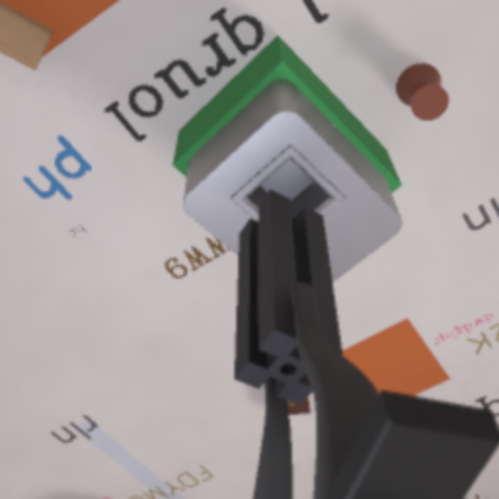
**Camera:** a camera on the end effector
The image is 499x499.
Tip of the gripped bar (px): x=280, y=224
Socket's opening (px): x=288, y=199
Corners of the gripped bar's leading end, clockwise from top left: x=270, y=188, x=323, y=215, x=290, y=257, x=238, y=233
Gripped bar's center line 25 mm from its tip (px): x=283, y=273
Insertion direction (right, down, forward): [-0.04, -0.55, 0.83]
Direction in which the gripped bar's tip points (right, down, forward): [-0.02, -0.60, 0.80]
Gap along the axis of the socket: 12.4 mm
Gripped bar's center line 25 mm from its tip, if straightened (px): x=285, y=269
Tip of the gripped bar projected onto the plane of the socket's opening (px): x=278, y=205

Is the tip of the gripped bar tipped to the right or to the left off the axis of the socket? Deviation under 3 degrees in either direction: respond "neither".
neither

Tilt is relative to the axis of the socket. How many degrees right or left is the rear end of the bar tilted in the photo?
1.7° left.

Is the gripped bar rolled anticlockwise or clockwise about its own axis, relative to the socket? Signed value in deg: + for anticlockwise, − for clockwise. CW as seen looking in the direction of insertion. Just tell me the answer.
15.6

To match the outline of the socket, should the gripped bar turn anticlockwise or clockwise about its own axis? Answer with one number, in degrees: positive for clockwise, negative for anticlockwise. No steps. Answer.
15.6

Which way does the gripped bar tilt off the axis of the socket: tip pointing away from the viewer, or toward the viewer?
Toward

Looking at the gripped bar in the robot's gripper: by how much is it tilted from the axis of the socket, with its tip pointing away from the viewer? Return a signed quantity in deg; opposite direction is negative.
-3.3

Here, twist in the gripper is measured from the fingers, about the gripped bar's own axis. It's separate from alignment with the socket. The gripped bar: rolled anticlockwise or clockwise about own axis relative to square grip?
Clockwise
